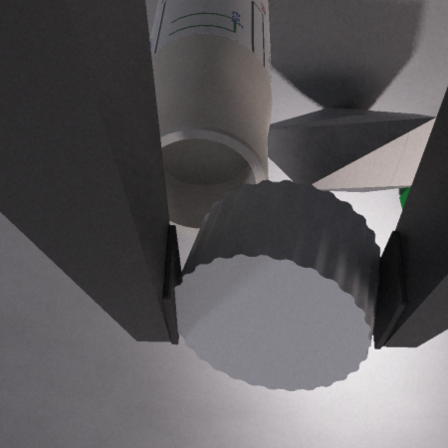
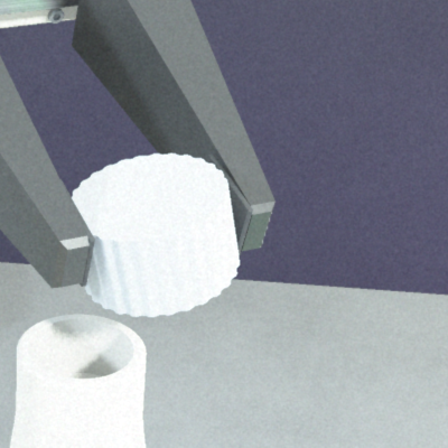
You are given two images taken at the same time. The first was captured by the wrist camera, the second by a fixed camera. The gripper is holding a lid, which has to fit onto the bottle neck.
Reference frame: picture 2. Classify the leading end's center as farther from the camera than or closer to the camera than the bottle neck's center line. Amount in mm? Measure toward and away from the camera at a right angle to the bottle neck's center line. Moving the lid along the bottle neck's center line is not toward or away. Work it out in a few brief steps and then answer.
Picture 2: leading end at [160, 268], bottle neck at [81, 347]
Picture 1: leading end at [288, 254], bottle neck at [199, 186]
Let g be the gap along the axis, d the offset away from picture 2's camera, and s the offset to the right in picture 2
s ≈ 18.2 mm
In picture 2 it looks 19.7 mm out along the axis: 0.83 g + 0.56 d - 0.02 s = 19.7
In picture 1 it looks 12.2 mm out along the axis: 0.63 g - 0.72 d + 0.29 s = 12.2
Solving: g = 19.3 mm, d = 7.3 mm
So: 7.3 mm farther
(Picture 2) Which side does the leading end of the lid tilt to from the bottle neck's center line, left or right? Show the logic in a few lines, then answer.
Leading end at [160, 268]
20 mm back along its center line: [147, 199]
If it were straight, that would be at [165, 194]
The difference has a component of 17.7 px left
At about 4.27 px/mm, that's 17.7 / 4.27 = 4.1 mm
Its back end leans asin(4.1 / 20) = 12° that way, so its leading end points right
So: Right
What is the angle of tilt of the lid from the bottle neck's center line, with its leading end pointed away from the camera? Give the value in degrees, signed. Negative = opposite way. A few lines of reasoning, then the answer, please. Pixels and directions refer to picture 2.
If it were straight, the lid would be seen about 60° from end-on
It's seen about 55° from end-on
Its back end leans 60 - 55 = 5° closer to the camera, so its leading end points farther from the camera
So: 5
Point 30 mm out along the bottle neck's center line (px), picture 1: [191, 284]
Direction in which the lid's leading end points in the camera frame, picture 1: [0.23, -0.71, 0.67]
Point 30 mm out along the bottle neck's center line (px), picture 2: [85, 240]
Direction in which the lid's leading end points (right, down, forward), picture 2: [0.19, 0.86, 0.48]
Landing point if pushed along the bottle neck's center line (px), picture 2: [156, 335]
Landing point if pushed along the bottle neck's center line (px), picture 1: [284, 194]
